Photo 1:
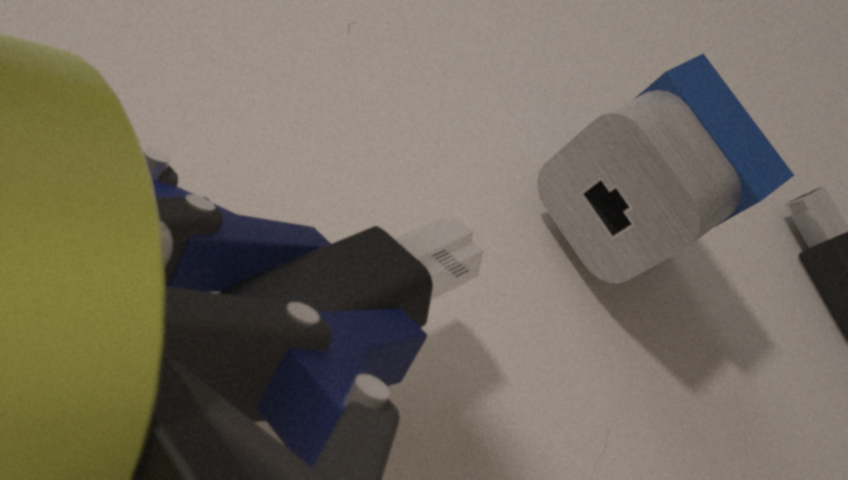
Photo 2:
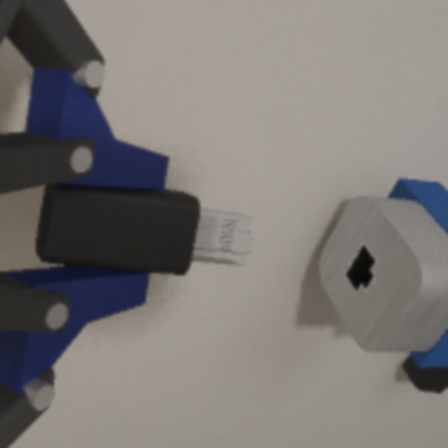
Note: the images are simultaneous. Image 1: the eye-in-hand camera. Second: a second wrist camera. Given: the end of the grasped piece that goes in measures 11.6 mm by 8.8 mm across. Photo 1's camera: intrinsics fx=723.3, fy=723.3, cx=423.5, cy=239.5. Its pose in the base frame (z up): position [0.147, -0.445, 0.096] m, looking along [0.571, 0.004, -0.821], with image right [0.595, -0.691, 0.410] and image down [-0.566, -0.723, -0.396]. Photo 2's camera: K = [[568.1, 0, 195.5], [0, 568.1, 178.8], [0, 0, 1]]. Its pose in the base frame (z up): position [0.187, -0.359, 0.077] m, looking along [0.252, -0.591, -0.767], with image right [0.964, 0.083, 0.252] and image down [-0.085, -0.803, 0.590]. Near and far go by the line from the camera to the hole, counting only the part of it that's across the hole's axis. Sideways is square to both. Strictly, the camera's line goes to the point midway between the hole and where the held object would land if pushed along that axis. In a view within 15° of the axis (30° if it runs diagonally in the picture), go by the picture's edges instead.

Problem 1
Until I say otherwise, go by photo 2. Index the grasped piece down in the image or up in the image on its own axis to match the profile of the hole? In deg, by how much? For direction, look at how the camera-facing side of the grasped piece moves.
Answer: 30° down
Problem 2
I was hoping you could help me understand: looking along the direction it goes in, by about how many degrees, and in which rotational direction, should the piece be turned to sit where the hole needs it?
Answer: 30° clockwise
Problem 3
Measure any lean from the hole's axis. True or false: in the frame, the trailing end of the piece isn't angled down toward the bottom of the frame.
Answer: True
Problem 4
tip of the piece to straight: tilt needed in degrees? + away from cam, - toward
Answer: -3°
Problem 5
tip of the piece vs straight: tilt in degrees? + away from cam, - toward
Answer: +3°
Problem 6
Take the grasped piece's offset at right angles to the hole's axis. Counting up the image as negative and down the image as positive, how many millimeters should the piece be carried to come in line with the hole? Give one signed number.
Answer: +5.9 mm
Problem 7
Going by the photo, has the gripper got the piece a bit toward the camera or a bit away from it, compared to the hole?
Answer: A bit toward the camera, 6.5 mm.
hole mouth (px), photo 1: [607, 208]
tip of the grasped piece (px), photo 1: [461, 246]
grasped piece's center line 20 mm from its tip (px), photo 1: [378, 285]
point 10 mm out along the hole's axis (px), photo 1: [579, 225]
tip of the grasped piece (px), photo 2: [241, 239]
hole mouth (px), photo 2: [360, 268]
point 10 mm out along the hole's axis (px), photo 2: [329, 266]
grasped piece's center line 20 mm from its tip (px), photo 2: [164, 230]
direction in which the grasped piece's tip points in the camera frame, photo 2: [0.90, 0.14, 0.41]
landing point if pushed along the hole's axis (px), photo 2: [376, 246]
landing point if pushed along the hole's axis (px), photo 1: [587, 174]
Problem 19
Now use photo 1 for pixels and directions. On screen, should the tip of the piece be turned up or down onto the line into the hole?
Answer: up
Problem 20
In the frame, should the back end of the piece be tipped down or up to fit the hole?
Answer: down
